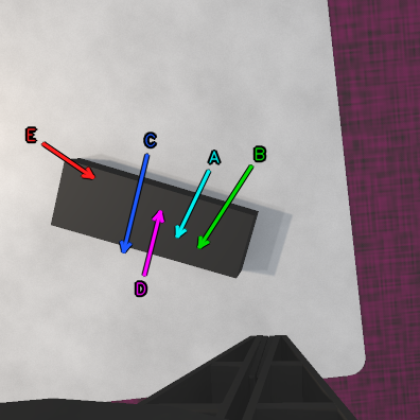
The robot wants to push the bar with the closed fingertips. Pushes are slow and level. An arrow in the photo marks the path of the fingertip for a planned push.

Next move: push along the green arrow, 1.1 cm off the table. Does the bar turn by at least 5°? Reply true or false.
true
